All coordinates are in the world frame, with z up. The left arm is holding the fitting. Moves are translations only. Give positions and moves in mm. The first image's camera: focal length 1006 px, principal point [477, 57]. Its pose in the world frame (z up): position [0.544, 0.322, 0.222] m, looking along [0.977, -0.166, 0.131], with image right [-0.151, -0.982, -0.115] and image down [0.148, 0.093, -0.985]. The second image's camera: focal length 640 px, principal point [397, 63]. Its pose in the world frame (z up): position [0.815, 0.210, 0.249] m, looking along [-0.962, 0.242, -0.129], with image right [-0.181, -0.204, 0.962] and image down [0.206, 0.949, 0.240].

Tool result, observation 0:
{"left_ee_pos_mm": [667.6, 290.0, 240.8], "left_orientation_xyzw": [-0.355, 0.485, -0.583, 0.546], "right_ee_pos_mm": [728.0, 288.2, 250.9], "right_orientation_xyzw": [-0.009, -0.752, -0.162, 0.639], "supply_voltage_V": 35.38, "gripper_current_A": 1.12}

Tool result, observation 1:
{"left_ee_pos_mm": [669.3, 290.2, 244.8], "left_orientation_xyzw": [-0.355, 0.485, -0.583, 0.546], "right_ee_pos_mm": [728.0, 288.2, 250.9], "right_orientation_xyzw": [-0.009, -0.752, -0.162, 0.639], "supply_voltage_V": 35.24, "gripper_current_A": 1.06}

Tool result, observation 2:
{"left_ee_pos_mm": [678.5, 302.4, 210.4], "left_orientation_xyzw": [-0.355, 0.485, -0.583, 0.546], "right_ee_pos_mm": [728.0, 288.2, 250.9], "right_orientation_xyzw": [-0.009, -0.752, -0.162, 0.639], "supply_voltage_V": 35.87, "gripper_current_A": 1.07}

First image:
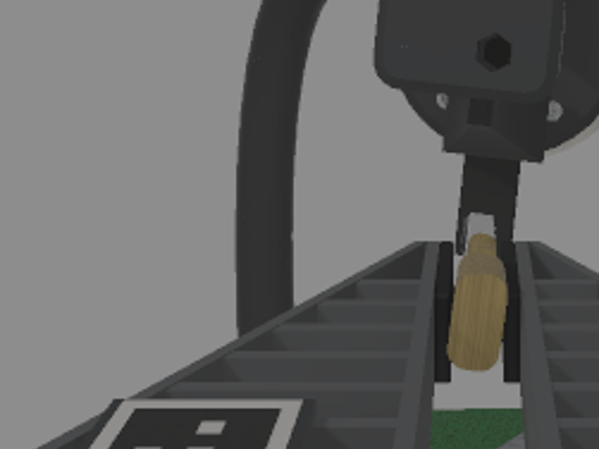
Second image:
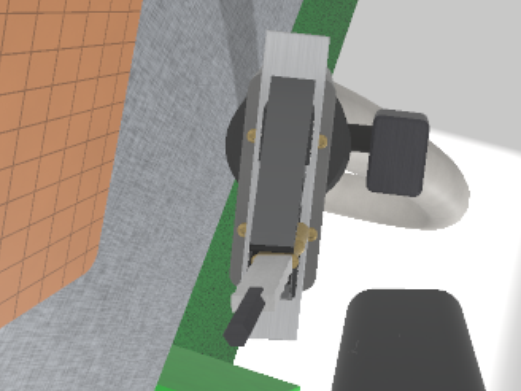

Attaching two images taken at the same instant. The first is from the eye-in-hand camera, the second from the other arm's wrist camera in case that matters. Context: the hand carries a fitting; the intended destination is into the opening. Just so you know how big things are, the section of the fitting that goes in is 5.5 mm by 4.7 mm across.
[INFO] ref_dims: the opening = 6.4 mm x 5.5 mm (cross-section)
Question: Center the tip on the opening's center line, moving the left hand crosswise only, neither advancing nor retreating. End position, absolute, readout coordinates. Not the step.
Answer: [673.2, 297.2, 239.0]
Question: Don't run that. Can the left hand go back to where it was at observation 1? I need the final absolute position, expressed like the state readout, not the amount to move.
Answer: [669.3, 290.2, 244.8]
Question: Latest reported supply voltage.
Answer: 35.87 V
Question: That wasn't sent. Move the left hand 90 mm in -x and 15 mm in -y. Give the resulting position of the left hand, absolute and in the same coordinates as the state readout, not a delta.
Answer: [588.5, 287.4, 210.4]
